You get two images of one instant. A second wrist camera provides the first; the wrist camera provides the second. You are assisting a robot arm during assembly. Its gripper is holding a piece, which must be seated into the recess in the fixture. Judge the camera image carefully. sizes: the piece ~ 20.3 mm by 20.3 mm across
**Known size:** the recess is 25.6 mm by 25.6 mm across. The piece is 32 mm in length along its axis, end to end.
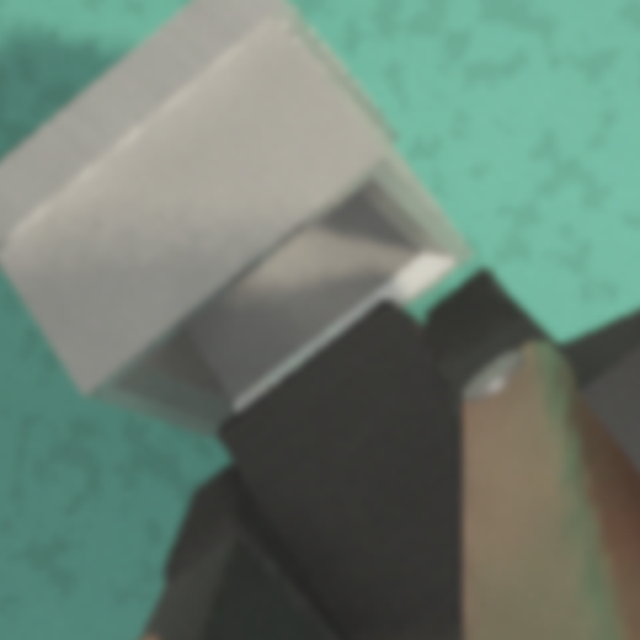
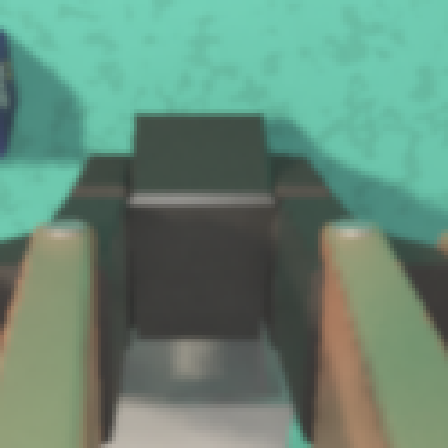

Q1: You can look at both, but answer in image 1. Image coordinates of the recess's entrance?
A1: (297, 318)

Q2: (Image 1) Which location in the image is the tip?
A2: (333, 378)

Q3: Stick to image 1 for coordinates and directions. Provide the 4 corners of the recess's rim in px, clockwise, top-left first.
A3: (137, 376), (360, 197), (435, 268), (244, 418)

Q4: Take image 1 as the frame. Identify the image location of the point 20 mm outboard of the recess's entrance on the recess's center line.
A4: (412, 484)

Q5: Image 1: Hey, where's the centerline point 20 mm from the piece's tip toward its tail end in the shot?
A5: (450, 548)

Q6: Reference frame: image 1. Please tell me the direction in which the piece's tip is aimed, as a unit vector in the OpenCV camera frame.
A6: [-0.55, -0.79, 0.29]

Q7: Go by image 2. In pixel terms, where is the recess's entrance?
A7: (192, 327)

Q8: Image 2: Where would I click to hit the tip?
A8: (196, 297)

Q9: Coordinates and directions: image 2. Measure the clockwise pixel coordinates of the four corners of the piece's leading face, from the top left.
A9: (143, 257), (246, 258), (253, 340), (140, 340)

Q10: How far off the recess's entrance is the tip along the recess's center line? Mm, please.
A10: 6.7 mm

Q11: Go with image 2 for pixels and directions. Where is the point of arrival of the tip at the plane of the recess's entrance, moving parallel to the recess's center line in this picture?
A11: (195, 322)

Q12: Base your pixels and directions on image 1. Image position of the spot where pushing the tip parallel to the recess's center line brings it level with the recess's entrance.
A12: (296, 325)

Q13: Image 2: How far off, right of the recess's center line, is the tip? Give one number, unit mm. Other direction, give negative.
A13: +0.6
